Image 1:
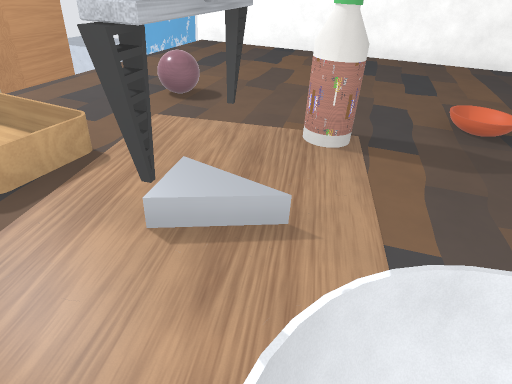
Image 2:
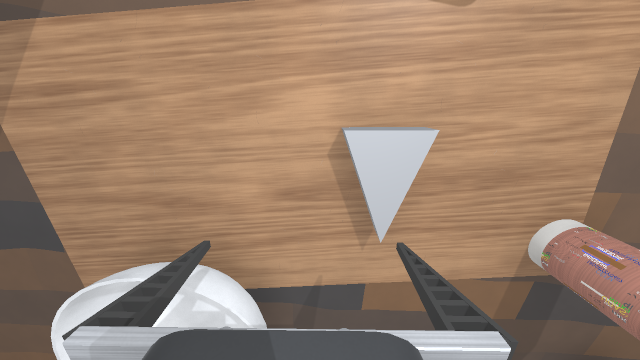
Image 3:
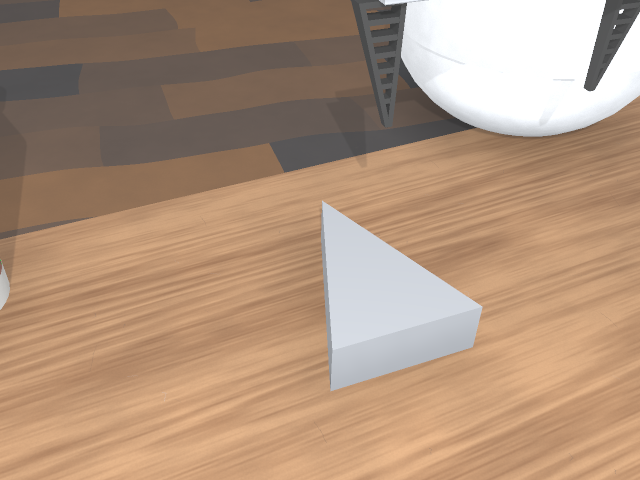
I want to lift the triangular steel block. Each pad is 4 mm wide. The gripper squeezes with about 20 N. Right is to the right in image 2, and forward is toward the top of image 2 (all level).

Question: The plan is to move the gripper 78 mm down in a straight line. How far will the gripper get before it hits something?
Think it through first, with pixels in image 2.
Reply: Path of the gripper's tip: [303, 244] to [310, 193]
Height above the table: 96 mm to 18 mm
After 69 mm, a finger hits the triangular steel block at [371, 195].
Answer: About 69 mm
